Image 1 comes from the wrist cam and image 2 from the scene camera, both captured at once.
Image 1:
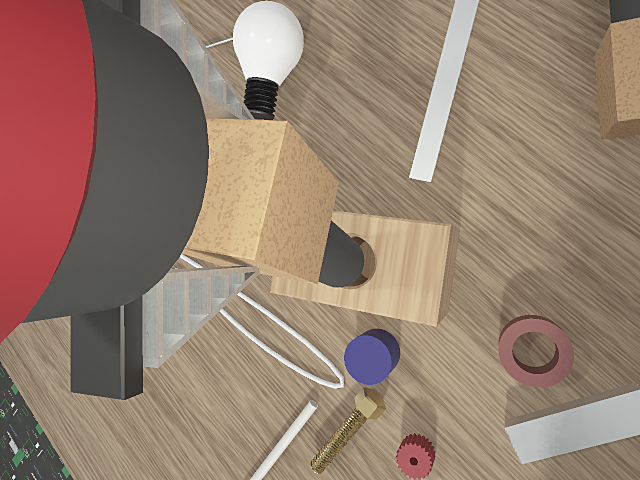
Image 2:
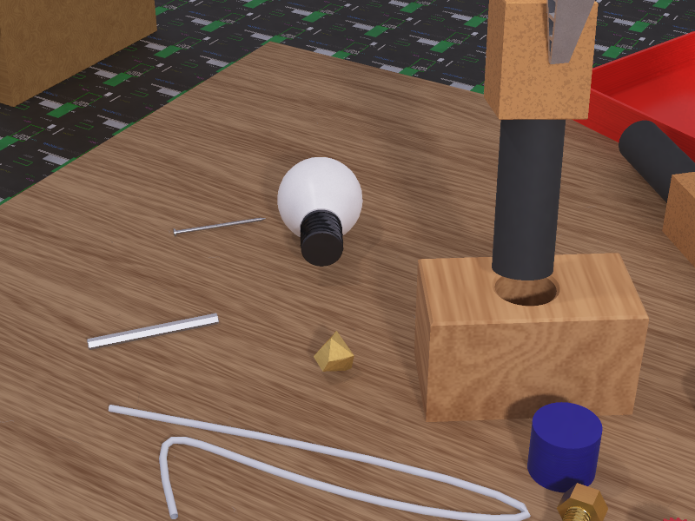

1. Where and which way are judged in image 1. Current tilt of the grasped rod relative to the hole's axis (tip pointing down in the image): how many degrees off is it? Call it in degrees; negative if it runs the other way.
11
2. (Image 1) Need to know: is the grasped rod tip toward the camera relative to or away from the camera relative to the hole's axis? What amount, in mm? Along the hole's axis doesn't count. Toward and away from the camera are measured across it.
away, 2.9 mm
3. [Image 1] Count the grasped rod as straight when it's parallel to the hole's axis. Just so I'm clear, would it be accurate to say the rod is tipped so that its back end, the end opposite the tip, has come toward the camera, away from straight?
Yes
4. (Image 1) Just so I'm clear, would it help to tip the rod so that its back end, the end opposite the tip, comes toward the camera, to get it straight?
No
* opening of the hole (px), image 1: (349, 261)
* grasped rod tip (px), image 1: (338, 261)
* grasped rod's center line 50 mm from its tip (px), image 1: (309, 243)
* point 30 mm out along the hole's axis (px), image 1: (332, 262)
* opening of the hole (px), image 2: (525, 286)
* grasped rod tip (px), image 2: (522, 268)
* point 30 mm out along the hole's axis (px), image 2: (530, 236)
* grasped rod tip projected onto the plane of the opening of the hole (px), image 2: (520, 287)
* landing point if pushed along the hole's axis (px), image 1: (344, 261)
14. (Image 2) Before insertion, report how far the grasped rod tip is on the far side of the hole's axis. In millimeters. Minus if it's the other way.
-1.1
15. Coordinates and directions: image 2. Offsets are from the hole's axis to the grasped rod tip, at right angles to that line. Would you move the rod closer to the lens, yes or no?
No
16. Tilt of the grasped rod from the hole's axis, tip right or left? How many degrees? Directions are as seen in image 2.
right, 1°
